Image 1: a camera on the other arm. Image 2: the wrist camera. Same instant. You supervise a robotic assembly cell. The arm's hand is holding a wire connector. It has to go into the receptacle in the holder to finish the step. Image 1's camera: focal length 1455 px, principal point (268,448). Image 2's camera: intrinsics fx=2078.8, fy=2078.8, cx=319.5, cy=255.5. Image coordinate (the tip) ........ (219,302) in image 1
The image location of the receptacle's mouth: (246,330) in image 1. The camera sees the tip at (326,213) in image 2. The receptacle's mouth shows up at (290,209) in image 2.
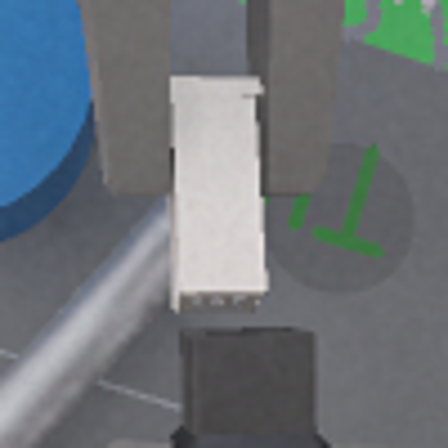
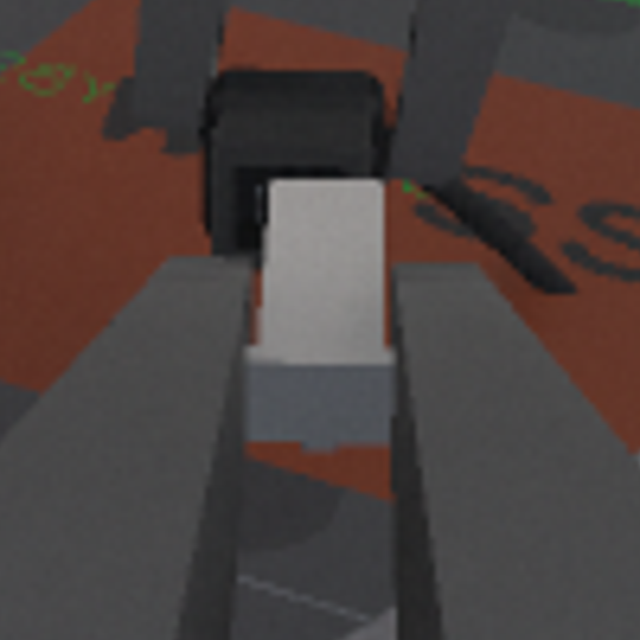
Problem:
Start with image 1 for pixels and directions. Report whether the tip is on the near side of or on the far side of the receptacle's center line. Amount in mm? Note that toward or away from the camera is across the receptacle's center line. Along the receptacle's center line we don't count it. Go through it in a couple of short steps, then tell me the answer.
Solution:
Image 1: tip at (219,302), receptacle at (246,330)
Image 2: tip at (326,213), receptacle at (290,209)
Let g be the gap along the axis, d the offset away from image 1's camera, and s the offset to the right in image 1
s ≈ -3.1 mm
In image 1 it looks 3.3 mm out along the axis: 1.0 g + 0.06 d = 3.3
In image 2 it looks 0.1 mm out along the axis: 0.29 g + 0.95 d - 0.09 s = 0.1
Solving: g = 3.4 mm, d = -1.2 mm
Answer: near side, 1.2 mm

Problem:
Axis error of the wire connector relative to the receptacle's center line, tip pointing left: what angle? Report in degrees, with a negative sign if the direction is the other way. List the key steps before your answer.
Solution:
Tip at (219,302)
20 mm back along its center line: (210,137)
If it were straight, that would be at (216,124)
The difference has a component of 7.0 px left
At about 8.7 px/mm, that's 7.0 / 8.7 = 0.8 mm
Its tail end leans asin(0.8 / 20) = 2° that way, so its tip points right
Answer: -2

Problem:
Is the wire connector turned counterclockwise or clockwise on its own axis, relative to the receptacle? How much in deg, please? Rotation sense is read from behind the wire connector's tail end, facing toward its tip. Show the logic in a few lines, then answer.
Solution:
Across its tip, its midline runs from (177,303) to (261,302)
Matched to the receptacle, that would run from (177,303) to (261,302)
So it's rolled about 0°
Answer: 0 deg

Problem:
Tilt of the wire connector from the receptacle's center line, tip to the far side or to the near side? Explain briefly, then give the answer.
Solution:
If it were straight, the wire connector would be seen about 88° from end-on
It's seen about 106° from end-on
Its tail end leans 106 - 88 = 18° to the far side, so its tip points to the near side
Answer: near side

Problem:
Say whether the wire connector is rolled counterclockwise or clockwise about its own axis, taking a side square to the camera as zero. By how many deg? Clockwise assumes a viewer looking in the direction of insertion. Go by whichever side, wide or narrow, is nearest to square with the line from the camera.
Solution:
counterclockwise, 9 deg

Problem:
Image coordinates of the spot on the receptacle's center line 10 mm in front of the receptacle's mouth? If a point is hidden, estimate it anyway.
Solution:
(245,243)

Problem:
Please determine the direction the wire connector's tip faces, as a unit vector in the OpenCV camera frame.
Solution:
[0.06, 0.98, -0.17]

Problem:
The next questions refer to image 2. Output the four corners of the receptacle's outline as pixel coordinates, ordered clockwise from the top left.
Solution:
(234,165), (348,168), (346,252), (234,249)

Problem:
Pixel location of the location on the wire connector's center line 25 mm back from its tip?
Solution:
(319,398)

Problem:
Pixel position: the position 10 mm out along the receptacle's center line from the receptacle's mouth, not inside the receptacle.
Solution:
(288,243)

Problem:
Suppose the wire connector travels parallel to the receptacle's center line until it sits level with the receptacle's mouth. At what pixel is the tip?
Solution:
(327,202)

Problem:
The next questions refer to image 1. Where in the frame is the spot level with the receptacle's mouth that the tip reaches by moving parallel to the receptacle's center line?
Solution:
(220,331)
